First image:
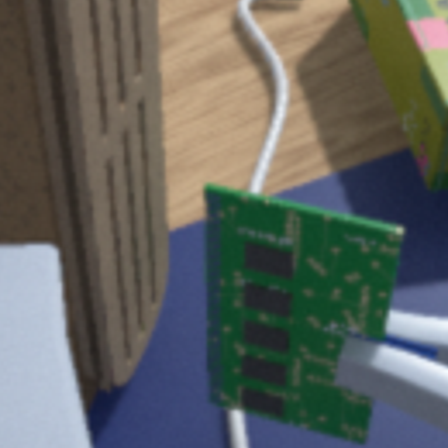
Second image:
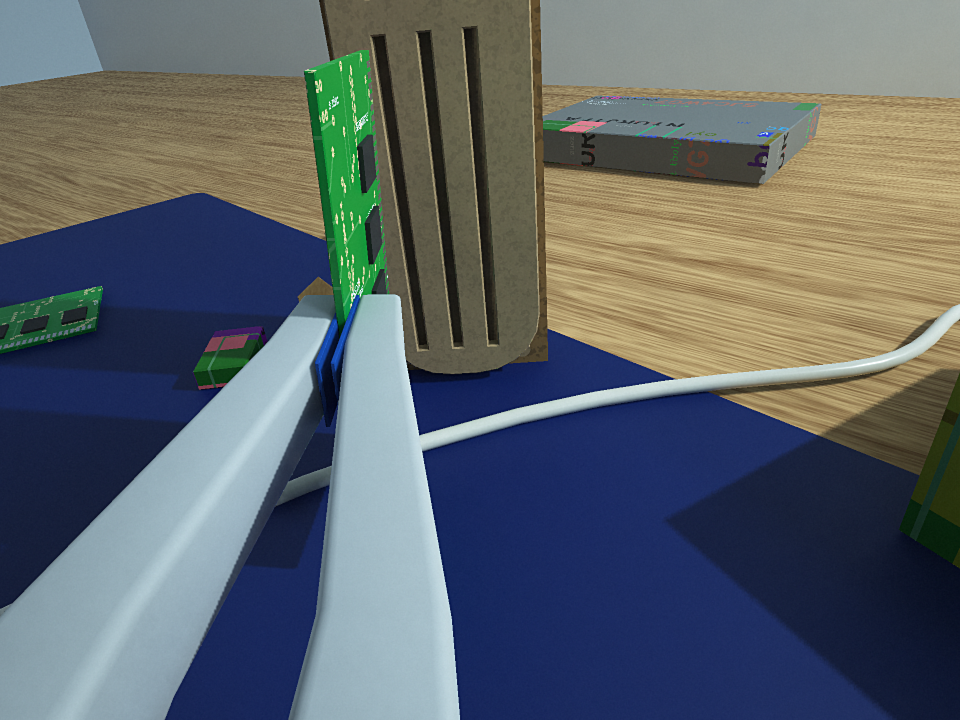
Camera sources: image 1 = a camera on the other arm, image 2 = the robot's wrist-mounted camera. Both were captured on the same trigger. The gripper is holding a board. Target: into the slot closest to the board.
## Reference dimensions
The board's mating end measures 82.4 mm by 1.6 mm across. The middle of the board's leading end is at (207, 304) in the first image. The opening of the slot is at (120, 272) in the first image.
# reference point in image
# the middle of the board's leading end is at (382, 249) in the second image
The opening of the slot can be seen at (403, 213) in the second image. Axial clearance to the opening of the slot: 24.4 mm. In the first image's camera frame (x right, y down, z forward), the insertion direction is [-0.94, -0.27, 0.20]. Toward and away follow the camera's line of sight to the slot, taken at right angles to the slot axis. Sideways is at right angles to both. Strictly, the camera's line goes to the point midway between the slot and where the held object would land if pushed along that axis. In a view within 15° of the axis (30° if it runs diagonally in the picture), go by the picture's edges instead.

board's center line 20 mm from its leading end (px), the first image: (283, 323)
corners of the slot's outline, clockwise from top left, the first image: (111, 158), (131, 357), (127, 365), (106, 167)
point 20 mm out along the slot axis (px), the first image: (193, 292)
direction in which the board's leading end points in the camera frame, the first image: [-0.94, -0.25, 0.23]
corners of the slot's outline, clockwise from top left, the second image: (372, 40), (384, 39), (427, 347), (418, 347)
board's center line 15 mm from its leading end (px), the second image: (372, 273)
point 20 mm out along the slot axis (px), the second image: (394, 241)
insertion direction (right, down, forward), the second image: [0.00, -0.52, 0.85]
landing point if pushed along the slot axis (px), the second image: (394, 214)
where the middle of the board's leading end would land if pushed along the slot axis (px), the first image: (116, 279)
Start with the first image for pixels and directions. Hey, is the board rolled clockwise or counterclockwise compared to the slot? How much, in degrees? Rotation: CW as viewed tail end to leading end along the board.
4.0 degrees clockwise
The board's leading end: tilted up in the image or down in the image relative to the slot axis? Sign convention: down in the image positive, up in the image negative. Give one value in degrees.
+1.0
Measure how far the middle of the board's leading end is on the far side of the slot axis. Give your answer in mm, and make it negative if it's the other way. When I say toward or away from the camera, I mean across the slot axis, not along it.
-1
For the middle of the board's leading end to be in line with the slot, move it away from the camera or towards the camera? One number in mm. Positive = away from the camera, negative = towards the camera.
+1
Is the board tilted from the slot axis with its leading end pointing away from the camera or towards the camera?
away
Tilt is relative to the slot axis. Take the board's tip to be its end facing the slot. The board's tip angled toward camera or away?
away
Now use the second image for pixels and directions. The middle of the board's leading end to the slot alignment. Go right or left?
right
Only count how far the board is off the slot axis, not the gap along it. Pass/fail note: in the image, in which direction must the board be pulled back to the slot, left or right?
Right
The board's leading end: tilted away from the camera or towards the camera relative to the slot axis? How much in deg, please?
1.7 degrees away
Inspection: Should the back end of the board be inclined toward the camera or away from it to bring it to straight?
The back end should be inclined 1.7° away from the camera.
